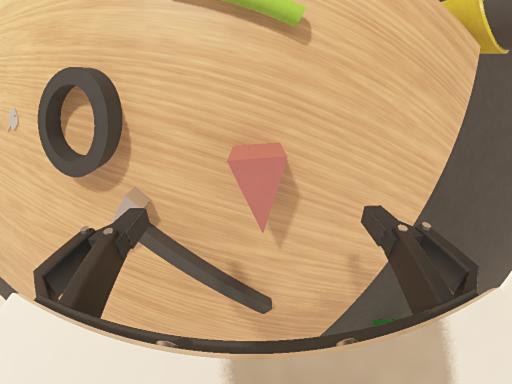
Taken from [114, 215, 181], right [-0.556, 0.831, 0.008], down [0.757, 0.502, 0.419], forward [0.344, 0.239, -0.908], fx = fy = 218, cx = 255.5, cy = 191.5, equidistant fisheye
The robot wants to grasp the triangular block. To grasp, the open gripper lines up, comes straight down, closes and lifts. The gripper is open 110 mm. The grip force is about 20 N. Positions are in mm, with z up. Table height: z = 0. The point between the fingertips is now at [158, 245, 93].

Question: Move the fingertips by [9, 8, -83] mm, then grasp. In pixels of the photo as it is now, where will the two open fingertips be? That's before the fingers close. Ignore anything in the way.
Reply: [193, 179] and [320, 178]

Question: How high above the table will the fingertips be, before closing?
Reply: 11 mm

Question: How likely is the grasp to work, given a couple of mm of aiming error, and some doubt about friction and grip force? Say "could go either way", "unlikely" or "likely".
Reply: likely

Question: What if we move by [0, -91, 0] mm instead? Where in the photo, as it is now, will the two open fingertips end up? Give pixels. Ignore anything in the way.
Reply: [37, 136] and [203, 105]

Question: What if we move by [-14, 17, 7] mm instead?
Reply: [182, 220] and [402, 214]

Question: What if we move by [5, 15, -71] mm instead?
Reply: [198, 185] and [332, 183]

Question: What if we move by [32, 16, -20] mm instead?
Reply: [167, 246] and [331, 245]
